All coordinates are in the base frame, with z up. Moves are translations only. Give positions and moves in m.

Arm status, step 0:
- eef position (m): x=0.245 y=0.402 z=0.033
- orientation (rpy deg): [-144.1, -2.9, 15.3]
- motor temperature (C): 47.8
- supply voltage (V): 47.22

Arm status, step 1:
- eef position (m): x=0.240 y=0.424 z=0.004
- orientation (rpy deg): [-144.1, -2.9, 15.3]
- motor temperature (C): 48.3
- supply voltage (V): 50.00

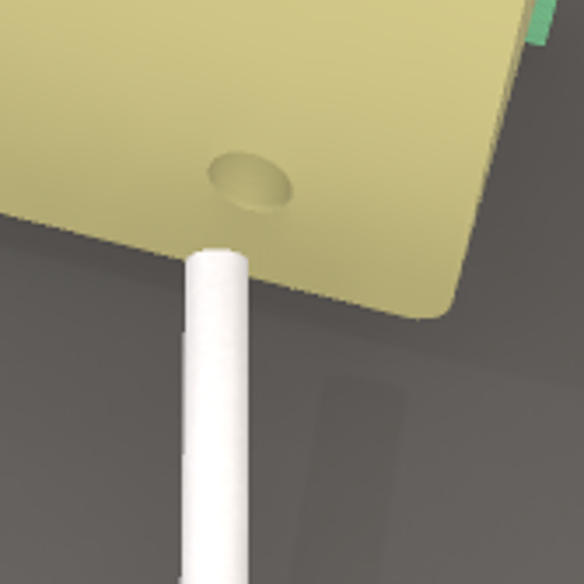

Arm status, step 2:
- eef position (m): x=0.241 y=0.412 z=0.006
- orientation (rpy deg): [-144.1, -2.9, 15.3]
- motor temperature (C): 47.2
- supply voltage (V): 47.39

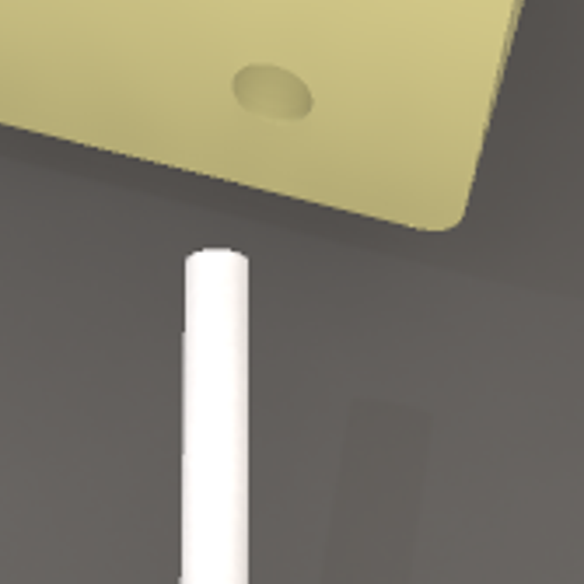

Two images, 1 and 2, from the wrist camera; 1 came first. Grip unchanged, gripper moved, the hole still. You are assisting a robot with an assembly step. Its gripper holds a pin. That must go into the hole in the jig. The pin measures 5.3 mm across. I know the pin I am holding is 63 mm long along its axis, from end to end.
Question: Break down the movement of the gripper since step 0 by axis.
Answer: x=-0.004 y=0.010 z=-0.027
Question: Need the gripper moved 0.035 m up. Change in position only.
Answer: x=0.000 y=0.000 z=0.035
